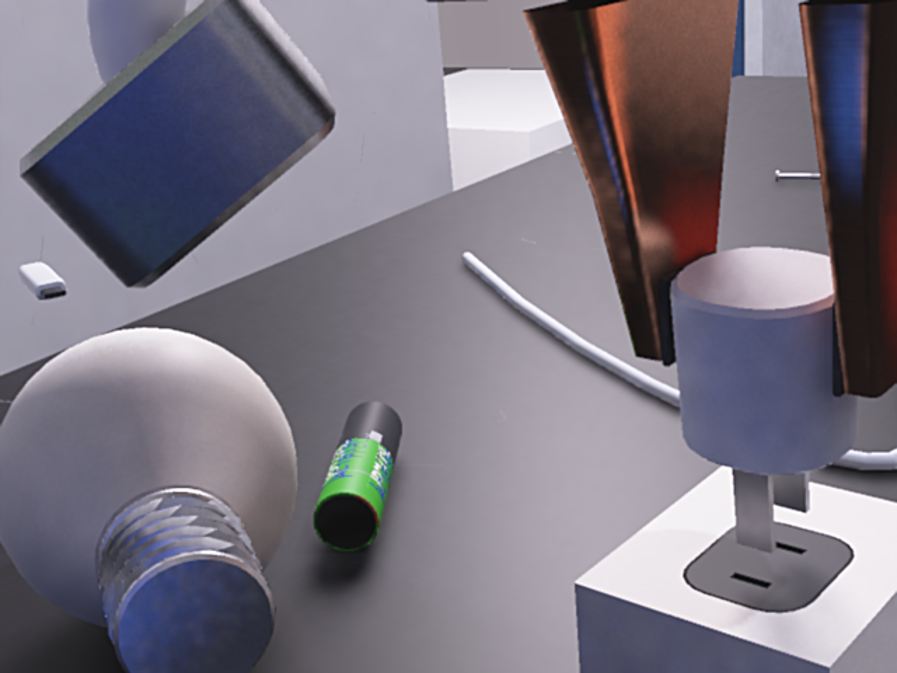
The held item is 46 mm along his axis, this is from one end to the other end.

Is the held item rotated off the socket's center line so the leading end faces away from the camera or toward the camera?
away
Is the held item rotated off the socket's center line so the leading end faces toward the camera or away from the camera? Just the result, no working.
away
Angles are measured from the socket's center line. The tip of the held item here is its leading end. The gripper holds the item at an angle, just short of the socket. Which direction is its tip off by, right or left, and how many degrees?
Right, 2.5 degrees
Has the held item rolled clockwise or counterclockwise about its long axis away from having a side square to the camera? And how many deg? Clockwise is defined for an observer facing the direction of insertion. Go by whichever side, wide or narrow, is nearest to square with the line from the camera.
clockwise, 28.1°
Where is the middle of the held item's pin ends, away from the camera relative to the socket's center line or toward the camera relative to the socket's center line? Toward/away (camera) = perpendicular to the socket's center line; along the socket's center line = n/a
away
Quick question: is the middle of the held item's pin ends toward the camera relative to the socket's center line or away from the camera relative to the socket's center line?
away
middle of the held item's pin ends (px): x=774, y=527
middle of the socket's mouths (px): x=768, y=563
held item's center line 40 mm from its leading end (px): x=762, y=310
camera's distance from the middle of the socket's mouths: 22.5 cm
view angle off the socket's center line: 59.9°
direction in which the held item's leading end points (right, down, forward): [0.15, 0.90, 0.41]
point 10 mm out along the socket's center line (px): x=768, y=510
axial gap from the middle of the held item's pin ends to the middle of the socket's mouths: 0.6 cm
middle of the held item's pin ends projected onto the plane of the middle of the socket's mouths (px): x=774, y=558
